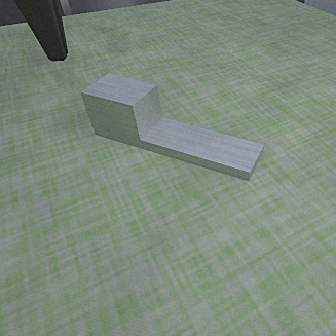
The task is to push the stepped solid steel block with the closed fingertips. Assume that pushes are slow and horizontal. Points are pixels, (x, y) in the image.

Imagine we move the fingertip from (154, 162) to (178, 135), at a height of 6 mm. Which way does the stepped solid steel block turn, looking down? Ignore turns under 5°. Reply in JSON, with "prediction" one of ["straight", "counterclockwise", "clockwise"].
{"prediction": "counterclockwise"}
